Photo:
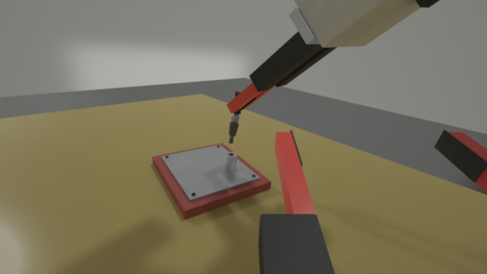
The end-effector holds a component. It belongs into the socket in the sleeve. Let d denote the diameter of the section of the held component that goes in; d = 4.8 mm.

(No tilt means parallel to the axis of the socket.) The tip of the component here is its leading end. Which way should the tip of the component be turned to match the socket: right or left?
Right
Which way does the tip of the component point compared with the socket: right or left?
Left
